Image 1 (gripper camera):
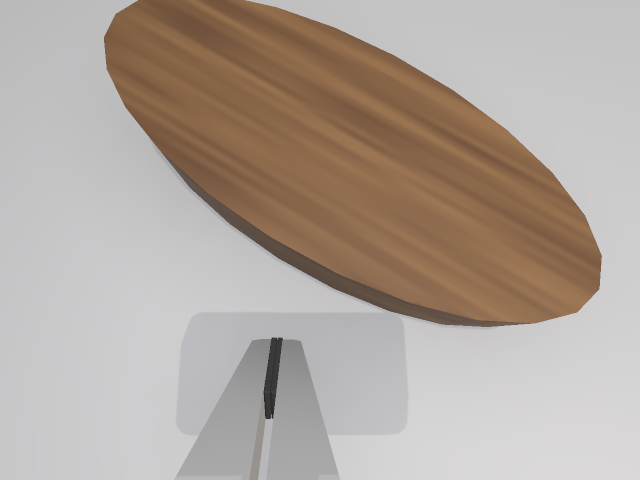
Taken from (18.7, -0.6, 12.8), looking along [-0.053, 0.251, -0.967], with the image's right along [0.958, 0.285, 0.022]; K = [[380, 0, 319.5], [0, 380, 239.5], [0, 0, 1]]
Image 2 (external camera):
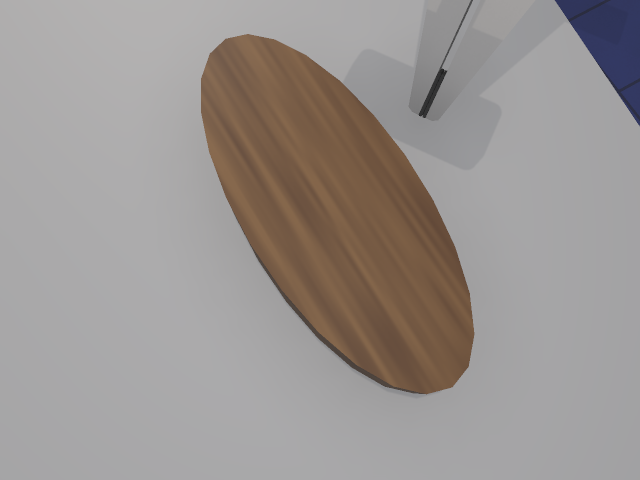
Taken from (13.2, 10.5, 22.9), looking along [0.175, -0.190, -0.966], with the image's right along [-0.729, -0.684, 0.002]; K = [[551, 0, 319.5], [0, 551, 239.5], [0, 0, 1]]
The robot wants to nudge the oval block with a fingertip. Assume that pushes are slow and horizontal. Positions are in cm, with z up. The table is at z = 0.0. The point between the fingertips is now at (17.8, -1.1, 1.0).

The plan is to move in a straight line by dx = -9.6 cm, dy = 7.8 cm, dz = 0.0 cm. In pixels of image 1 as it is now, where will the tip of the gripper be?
(91, 57)

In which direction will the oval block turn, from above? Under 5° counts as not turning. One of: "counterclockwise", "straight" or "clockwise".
straight
